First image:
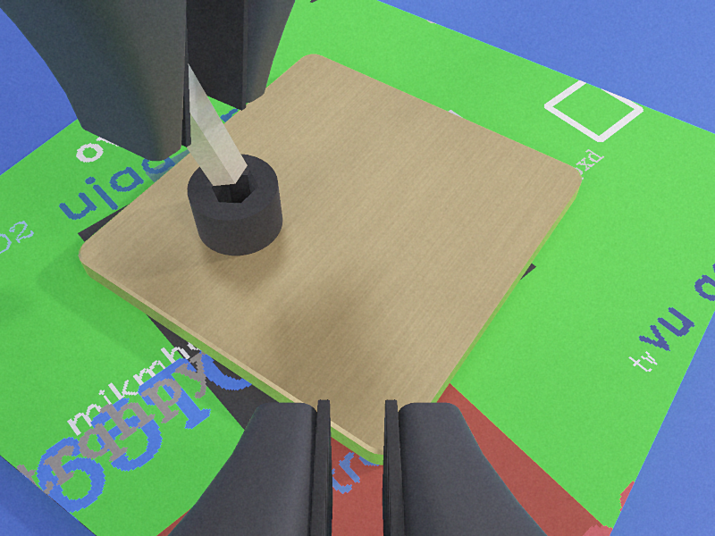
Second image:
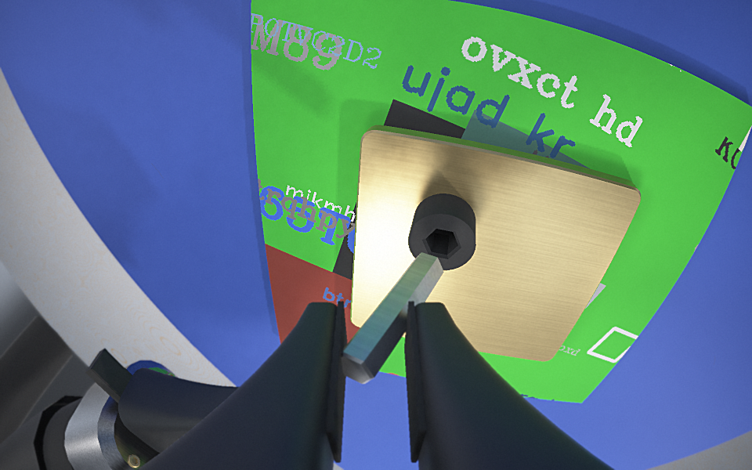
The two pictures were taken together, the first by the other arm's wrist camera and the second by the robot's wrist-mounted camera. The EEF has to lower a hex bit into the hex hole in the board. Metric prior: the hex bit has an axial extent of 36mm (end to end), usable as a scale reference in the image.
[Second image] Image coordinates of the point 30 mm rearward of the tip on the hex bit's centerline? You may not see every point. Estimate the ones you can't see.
x=369, y=347
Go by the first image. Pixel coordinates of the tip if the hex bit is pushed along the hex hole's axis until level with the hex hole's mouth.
x=232, y=196
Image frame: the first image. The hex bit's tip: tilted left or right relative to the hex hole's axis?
right
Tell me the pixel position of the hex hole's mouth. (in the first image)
x=232, y=185
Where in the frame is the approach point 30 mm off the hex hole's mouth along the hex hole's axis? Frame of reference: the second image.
x=429, y=328
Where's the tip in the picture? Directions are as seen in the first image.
x=226, y=169
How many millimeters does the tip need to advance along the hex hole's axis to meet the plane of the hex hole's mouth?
7.9 mm
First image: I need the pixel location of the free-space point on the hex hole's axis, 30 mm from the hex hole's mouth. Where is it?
x=207, y=64
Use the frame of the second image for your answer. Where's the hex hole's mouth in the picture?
x=441, y=243
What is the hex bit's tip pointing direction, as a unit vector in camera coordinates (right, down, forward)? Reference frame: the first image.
[0.16, 0.39, 0.91]
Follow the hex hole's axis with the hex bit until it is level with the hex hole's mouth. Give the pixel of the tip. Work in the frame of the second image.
x=431, y=247
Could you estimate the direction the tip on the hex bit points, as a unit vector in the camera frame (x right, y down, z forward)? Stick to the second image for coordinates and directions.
[0.49, -0.48, 0.73]
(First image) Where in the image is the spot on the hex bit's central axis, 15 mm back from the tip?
x=198, y=124
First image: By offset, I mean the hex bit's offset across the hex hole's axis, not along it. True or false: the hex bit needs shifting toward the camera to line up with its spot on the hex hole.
False
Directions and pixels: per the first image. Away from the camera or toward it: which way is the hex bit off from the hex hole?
toward
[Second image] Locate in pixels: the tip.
x=428, y=265
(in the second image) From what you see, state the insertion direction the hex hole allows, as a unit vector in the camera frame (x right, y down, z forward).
[0.22, -0.55, 0.80]
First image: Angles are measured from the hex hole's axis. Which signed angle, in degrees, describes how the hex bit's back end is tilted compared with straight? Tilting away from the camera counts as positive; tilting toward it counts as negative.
-10.9°
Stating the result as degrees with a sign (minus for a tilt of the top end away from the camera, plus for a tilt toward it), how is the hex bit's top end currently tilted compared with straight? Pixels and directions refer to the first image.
+10.9°
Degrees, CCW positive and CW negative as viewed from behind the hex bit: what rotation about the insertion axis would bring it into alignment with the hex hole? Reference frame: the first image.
-4.6°
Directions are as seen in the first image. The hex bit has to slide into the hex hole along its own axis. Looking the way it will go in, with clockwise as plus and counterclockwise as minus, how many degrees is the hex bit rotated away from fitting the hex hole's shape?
-4.6°
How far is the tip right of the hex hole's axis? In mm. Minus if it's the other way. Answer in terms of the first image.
-0.6
